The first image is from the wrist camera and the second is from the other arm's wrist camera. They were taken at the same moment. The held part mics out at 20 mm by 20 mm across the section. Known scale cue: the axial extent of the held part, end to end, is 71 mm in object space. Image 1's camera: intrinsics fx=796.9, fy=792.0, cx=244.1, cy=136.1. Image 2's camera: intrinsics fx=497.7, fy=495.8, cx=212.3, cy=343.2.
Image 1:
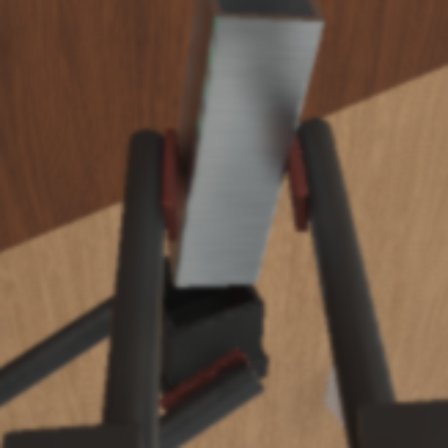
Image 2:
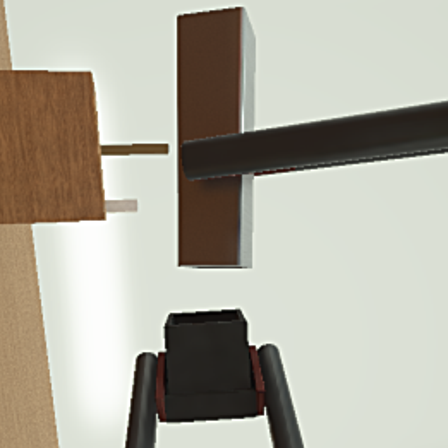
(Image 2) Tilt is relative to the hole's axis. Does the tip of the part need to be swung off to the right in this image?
Yes.

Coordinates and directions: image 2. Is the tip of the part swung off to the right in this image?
No.

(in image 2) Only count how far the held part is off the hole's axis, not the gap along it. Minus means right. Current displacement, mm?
-5 mm

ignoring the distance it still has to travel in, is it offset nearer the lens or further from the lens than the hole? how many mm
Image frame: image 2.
further from the lens, 1 mm

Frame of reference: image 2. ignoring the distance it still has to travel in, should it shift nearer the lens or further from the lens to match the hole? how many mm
nearer the lens, 1 mm

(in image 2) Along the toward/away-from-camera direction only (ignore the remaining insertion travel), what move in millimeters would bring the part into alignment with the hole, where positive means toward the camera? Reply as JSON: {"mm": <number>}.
{"mm": 1}

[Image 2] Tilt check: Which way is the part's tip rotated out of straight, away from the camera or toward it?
The tip is rotated 6° toward the camera.

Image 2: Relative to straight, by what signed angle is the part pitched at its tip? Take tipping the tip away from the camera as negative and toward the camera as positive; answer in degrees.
+6°
